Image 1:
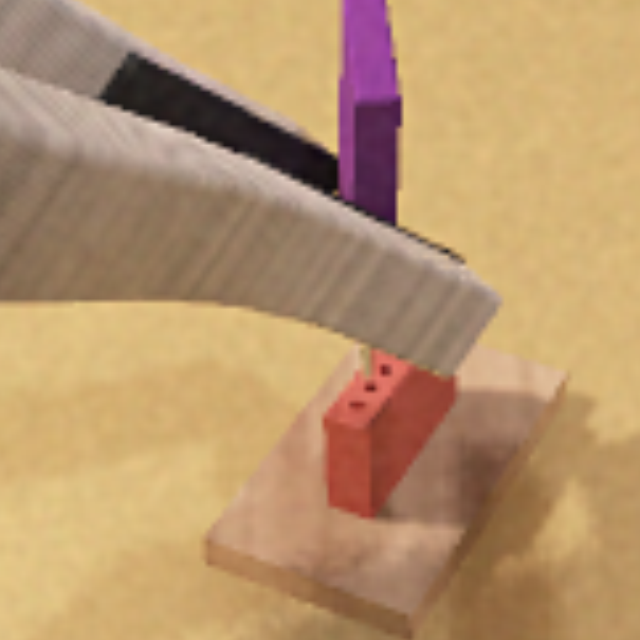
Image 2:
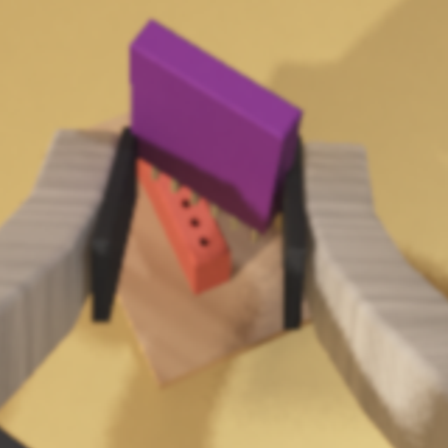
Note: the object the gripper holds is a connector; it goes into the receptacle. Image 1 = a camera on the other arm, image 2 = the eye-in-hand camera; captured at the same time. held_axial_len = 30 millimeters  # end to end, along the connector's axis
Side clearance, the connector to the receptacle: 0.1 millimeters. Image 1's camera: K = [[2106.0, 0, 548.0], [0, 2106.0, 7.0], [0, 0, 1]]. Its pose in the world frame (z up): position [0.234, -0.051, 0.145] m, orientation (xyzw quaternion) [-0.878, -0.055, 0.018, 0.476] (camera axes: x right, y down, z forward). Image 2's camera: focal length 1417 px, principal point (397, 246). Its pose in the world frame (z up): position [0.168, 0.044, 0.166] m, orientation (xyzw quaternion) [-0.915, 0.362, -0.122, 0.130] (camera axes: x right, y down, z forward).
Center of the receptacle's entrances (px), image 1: (391, 360)
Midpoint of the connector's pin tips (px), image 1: (361, 324)
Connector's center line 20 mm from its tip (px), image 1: (367, 140)
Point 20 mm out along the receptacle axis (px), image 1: (387, 187)
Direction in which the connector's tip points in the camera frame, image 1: [-0.07, 0.84, 0.54]
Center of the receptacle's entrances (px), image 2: (181, 193)
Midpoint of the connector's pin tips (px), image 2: (204, 207)
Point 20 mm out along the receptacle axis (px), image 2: (179, 122)
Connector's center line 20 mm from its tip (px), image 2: (212, 126)
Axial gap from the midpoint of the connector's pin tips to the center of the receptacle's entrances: 9.0 mm
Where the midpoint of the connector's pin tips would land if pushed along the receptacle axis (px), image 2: (204, 235)
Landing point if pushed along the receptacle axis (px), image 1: (364, 400)

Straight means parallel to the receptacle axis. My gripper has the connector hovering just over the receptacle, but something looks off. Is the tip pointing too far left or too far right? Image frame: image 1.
Too far left.

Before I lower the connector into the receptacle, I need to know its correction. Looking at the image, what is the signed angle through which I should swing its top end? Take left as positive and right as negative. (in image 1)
3°

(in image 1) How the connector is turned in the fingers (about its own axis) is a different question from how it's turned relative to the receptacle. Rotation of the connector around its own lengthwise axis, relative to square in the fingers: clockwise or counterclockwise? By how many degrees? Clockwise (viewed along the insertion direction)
30 degrees clockwise

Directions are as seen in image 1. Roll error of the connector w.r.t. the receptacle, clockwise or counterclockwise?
Counterclockwise

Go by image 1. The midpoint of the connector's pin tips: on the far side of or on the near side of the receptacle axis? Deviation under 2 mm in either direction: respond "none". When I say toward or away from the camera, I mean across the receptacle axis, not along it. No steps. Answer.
Near side

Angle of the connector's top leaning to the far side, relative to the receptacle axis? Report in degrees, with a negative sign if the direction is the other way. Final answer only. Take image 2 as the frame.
2
